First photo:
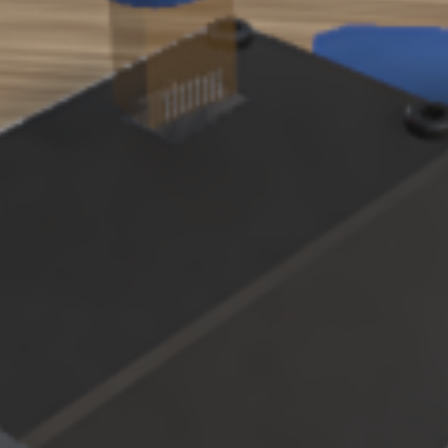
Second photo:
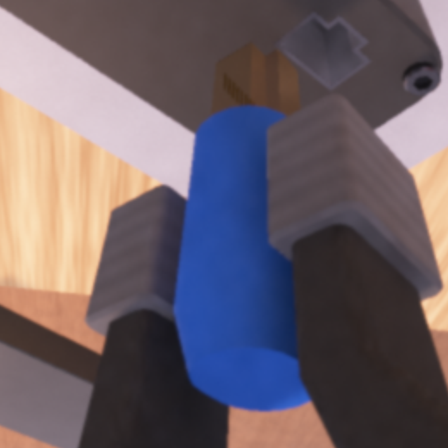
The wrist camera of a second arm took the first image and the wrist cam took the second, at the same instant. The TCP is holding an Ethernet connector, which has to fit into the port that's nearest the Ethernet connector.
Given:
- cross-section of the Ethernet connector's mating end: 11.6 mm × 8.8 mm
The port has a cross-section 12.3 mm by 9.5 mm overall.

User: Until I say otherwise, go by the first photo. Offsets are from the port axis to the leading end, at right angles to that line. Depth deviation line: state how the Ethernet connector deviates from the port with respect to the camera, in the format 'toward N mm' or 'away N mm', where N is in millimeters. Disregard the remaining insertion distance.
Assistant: toward 10.4 mm

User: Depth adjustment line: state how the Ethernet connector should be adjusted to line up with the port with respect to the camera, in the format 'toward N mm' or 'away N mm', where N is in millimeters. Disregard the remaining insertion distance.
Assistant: away 10.4 mm

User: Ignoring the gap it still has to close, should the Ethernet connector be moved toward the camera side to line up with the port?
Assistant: No

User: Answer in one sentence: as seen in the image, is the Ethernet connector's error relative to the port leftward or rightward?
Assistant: Its error is leftward.

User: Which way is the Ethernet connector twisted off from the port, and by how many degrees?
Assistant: Clockwise, 9°

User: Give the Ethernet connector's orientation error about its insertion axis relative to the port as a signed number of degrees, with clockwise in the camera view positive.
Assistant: 9°
